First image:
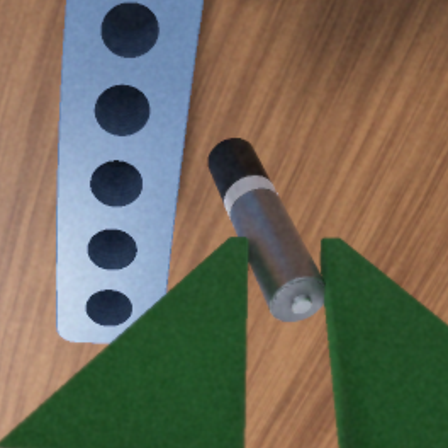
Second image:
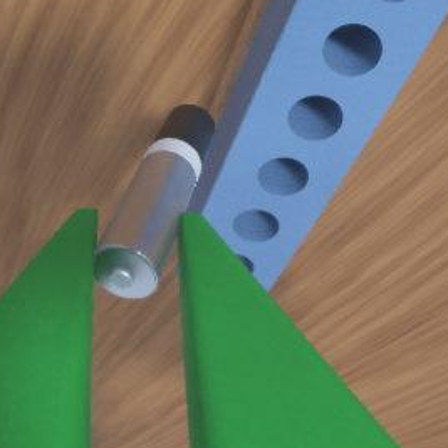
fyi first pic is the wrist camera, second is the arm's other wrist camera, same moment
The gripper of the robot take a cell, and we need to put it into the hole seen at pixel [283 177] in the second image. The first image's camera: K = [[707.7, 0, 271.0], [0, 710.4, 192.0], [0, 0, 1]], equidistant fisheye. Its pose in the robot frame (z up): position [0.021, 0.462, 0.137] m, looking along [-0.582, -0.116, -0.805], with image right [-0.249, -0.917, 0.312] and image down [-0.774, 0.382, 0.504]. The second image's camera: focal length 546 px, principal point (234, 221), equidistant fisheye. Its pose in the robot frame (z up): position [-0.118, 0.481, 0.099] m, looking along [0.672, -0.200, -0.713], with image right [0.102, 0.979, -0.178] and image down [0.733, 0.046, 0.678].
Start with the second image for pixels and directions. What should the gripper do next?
Swing the cell's back end 6.9 degrees right and 7.6 degrees farther from the camera, pivoting on its leading end. Move the cell 20.5 mm right and 14.5 mm farther from the camera. Then push it straight in.
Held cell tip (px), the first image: (230, 157)
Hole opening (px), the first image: (122, 110)
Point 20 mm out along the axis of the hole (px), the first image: (121, 155)
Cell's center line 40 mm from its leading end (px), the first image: (292, 285)
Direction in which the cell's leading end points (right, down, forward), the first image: [-0.31, -0.58, 0.75]
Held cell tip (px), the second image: (190, 126)
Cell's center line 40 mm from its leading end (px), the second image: (131, 256)
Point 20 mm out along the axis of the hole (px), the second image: (285, 244)
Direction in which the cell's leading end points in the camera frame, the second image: [0.16, -0.61, 0.77]
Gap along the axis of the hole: 2.4 mm
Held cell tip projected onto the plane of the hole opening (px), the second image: (191, 119)
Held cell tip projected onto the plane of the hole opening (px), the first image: (229, 152)
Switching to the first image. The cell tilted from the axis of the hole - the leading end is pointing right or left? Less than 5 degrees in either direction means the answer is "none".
Left
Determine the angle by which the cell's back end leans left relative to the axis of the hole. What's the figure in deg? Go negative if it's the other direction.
-7.3
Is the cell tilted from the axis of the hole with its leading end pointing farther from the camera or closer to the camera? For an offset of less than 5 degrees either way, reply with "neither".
Closer
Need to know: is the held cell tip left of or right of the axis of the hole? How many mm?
Right, 21.3 mm
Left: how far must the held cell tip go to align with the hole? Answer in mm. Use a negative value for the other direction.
21.3
